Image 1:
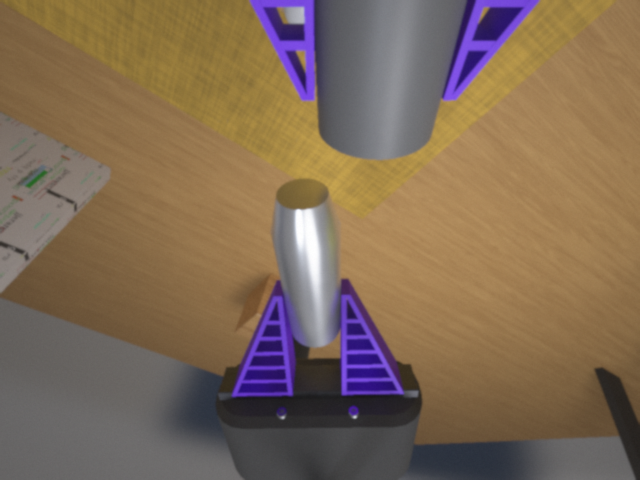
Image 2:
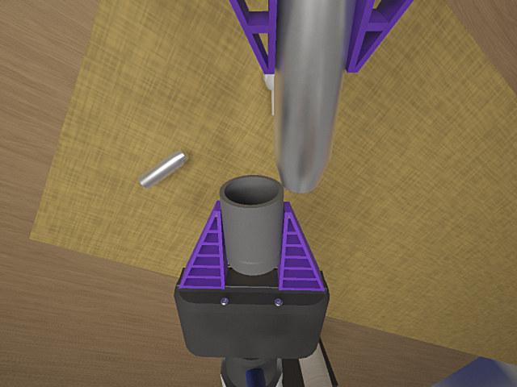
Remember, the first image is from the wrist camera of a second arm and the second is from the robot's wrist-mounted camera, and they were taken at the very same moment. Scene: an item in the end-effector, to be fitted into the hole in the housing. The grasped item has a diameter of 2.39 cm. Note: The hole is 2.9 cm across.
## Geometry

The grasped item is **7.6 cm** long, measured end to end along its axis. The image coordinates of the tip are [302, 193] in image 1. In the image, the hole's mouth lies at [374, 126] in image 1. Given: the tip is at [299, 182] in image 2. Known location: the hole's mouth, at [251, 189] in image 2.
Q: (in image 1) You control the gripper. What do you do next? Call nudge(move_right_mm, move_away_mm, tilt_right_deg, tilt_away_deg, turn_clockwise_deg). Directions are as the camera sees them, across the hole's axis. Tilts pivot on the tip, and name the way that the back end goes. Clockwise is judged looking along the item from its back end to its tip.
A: nudge(21.8, 16.4, -1, 5, 0)
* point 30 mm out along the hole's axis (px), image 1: [366, 198]
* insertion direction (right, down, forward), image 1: [-0.04, -0.64, -0.76]
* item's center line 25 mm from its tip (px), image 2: [303, 129]
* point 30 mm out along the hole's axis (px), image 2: [249, 134]
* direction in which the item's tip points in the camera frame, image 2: [0.03, 0.80, 0.60]
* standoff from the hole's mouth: 12.7 mm
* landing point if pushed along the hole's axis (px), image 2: [297, 205]
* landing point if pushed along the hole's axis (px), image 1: [298, 158]

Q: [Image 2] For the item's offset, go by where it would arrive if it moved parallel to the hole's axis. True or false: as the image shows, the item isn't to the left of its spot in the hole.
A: True

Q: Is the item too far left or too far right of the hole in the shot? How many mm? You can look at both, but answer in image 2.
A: Right, 23.2 mm

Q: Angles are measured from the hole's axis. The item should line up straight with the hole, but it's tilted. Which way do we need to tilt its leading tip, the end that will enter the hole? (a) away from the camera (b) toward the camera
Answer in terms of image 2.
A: b

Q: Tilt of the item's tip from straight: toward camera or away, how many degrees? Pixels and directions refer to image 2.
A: Away, 5°
